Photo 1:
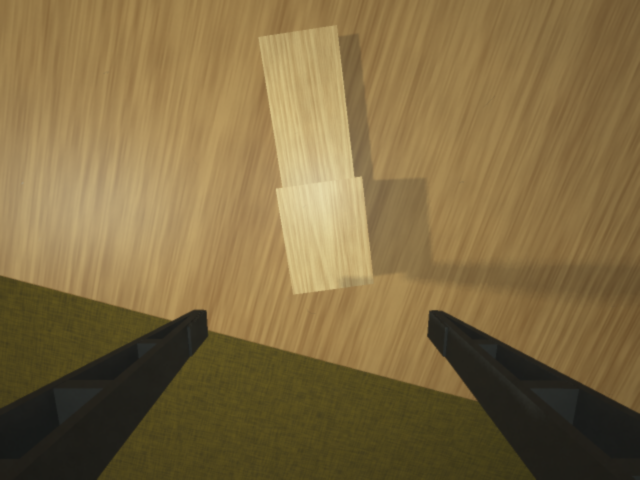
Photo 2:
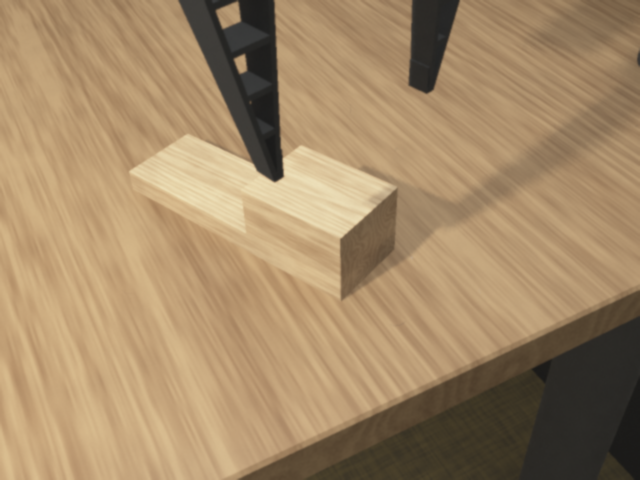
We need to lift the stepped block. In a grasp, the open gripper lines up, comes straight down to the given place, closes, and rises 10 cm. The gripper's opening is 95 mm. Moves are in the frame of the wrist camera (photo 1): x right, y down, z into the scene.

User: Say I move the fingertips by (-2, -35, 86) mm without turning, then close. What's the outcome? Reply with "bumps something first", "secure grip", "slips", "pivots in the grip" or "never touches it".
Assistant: secure grip

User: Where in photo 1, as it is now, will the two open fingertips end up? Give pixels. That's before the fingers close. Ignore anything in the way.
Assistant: (253, 241) and (377, 242)

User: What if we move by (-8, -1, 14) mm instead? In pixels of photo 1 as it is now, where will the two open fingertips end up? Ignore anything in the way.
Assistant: (202, 311) and (398, 311)

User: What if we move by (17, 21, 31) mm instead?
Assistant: (263, 342) and (435, 342)
